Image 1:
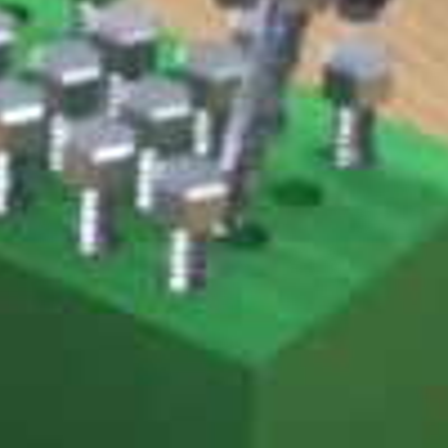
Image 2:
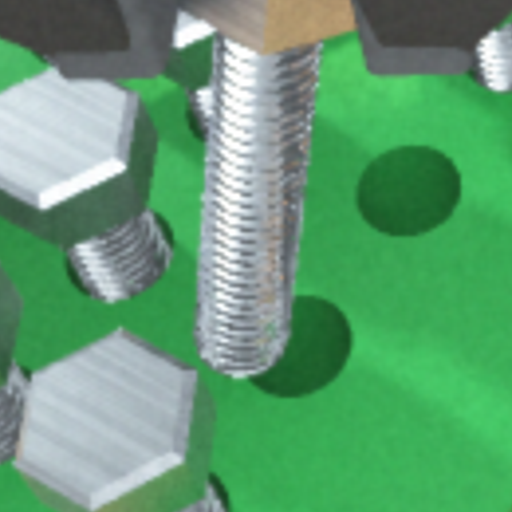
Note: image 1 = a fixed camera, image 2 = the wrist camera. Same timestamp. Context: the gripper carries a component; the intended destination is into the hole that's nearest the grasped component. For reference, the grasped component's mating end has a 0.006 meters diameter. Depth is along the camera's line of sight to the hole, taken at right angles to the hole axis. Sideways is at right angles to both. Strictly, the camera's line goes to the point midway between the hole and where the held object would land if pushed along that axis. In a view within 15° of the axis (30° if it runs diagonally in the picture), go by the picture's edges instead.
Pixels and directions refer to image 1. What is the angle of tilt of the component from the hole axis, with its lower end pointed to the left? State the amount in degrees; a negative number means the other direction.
14
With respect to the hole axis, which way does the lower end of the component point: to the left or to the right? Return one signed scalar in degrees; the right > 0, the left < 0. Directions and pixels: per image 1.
-14
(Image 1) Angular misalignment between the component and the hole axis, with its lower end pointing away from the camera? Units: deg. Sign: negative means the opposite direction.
-8
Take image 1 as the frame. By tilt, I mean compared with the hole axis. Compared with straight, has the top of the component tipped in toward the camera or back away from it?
It has tipped 8 degrees back away from the camera.
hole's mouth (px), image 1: (242, 235)
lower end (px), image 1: (218, 223)
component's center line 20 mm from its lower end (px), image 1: (263, 89)
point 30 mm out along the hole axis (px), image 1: (255, 38)
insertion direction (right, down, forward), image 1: [-0.02, 0.90, 0.43]
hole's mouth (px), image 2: (296, 345)
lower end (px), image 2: (240, 340)
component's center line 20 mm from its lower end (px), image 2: (259, 144)
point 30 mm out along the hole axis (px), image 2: (194, 98)
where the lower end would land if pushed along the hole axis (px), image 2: (246, 352)
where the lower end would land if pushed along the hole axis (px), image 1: (217, 234)
